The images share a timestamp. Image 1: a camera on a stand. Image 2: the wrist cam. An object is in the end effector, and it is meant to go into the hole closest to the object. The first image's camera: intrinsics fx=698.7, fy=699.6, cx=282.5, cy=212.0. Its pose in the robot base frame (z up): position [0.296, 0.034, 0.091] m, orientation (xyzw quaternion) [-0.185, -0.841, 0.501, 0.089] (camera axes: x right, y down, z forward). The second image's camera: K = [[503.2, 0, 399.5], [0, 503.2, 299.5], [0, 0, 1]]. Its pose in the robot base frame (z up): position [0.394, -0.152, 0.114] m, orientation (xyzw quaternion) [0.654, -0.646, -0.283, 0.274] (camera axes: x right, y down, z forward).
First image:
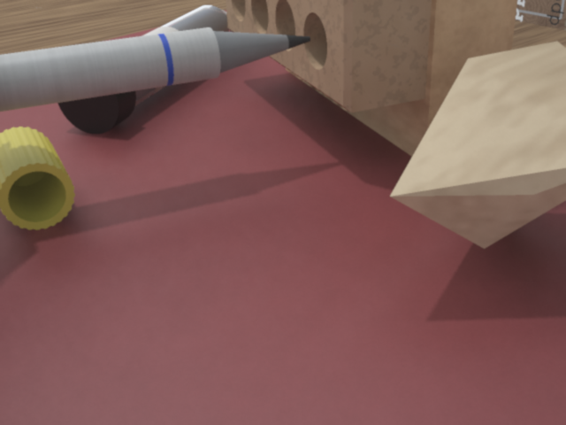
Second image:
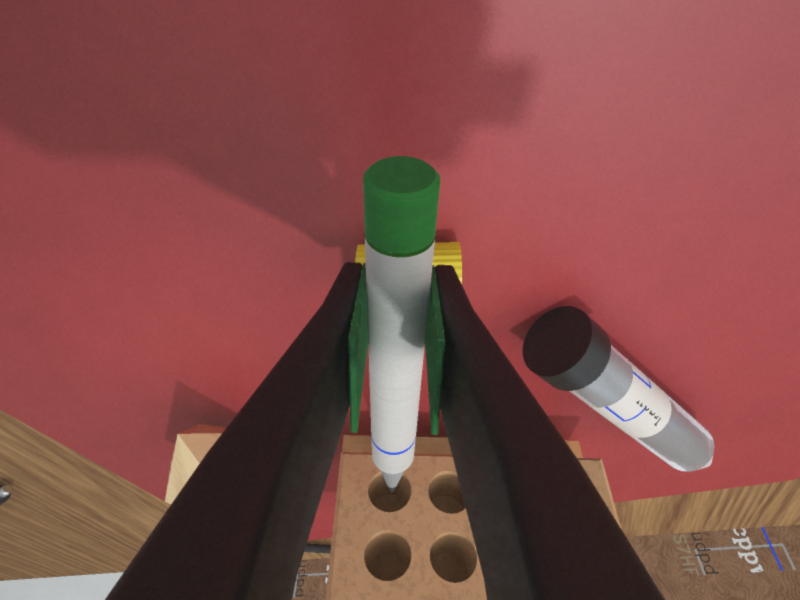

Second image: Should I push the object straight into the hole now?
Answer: Yes. It's lined up and straight, so guide it straight in.
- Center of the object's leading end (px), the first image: (309, 38)
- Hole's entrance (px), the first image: (315, 41)
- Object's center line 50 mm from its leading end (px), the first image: (139, 63)
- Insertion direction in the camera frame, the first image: [0.92, -0.22, 0.32]
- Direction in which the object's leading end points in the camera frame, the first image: [0.92, -0.21, 0.32]
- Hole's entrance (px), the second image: (389, 490)
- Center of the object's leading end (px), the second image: (391, 490)
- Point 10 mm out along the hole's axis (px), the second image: (389, 478)
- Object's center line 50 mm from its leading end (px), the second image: (394, 421)
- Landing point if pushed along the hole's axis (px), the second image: (391, 492)
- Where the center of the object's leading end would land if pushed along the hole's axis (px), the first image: (313, 38)
